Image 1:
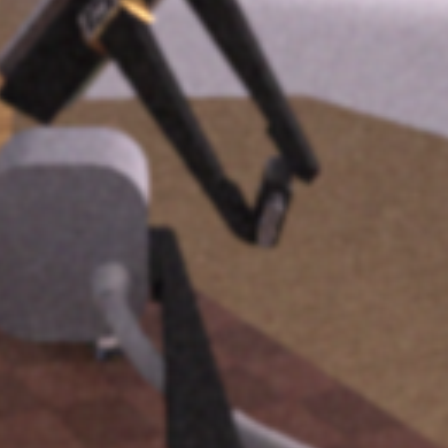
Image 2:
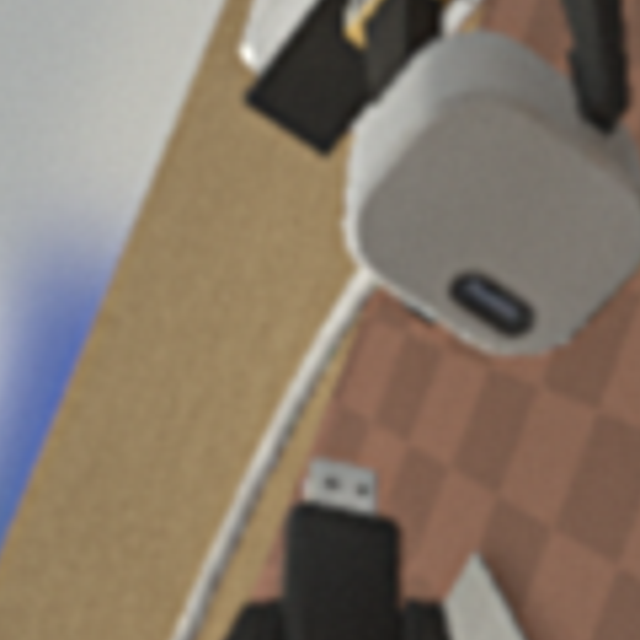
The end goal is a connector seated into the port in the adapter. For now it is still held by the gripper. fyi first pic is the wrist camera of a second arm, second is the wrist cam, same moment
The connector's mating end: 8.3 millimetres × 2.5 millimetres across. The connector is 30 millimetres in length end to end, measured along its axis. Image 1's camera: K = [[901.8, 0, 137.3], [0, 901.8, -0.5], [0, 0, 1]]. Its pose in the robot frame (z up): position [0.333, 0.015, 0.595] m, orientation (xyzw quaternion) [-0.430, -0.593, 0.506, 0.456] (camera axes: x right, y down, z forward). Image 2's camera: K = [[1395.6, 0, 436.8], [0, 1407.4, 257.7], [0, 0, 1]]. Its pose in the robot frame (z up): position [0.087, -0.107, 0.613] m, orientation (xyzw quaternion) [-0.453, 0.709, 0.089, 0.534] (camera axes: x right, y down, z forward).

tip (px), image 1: [269, 226]
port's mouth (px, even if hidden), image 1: [114, 232]
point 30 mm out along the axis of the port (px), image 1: [117, 161]
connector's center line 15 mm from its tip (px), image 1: [271, 201]
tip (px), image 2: [343, 469]
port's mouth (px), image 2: [492, 304]
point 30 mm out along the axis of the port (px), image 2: [508, 490]
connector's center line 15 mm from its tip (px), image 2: [342, 584]
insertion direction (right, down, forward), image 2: [-0.01, -0.52, 0.85]
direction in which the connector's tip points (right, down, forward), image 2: [-0.04, -0.71, 0.71]
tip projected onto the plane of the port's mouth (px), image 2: [344, 460]
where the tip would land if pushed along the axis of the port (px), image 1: [270, 230]

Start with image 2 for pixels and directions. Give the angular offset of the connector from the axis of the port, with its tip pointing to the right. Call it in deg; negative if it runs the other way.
-1.7

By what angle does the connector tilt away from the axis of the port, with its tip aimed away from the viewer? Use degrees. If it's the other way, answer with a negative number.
-13.6

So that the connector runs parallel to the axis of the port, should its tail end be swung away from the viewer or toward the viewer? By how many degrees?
toward, 13.6°

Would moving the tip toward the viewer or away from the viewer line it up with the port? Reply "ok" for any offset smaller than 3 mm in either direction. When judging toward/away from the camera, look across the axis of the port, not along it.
toward

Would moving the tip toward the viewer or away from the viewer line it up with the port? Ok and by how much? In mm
toward, 21.2 mm

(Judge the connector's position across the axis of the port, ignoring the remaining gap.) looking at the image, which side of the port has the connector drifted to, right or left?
left

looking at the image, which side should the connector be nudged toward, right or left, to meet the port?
right

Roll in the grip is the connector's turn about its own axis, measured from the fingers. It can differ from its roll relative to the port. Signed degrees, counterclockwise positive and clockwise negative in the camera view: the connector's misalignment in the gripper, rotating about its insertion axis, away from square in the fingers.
-23.8°

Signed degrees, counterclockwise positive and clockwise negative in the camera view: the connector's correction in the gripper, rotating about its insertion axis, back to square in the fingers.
23.8°

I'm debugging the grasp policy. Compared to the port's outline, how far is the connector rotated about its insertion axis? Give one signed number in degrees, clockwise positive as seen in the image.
-14.9°

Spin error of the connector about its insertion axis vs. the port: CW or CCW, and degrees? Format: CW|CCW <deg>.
CCW 14.9

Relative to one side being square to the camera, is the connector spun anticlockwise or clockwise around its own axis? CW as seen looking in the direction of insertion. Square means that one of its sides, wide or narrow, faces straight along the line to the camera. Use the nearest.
clockwise
